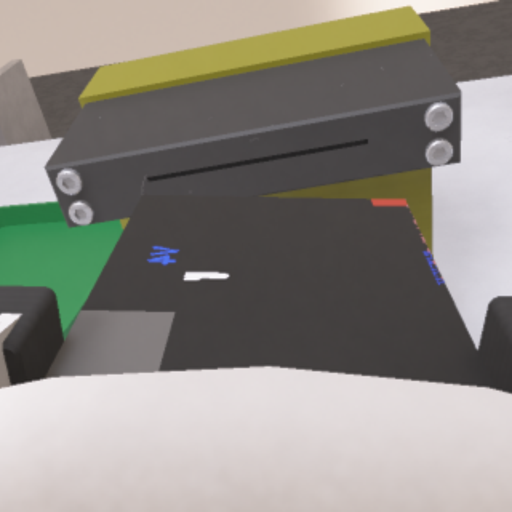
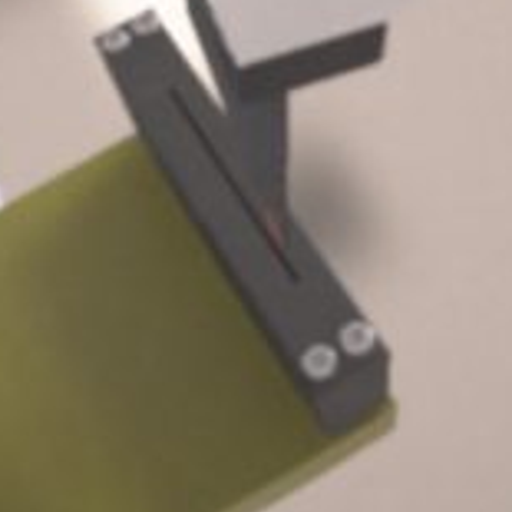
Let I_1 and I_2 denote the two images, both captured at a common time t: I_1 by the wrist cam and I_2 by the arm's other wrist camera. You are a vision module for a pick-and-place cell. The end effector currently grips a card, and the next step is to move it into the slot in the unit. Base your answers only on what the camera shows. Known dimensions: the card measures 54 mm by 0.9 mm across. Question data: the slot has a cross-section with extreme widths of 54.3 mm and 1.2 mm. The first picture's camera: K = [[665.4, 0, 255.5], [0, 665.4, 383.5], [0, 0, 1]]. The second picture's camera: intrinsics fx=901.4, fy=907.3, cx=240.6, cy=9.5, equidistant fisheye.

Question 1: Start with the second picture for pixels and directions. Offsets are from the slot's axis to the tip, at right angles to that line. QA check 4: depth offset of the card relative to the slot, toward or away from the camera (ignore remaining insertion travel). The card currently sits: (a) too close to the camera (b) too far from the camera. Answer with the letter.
a
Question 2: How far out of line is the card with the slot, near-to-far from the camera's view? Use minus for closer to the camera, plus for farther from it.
-3.9 mm
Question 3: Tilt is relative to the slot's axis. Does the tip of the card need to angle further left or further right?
Further right
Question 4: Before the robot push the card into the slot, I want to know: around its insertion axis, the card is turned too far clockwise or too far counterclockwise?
Too far clockwise
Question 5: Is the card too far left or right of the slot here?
right
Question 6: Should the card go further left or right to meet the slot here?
left
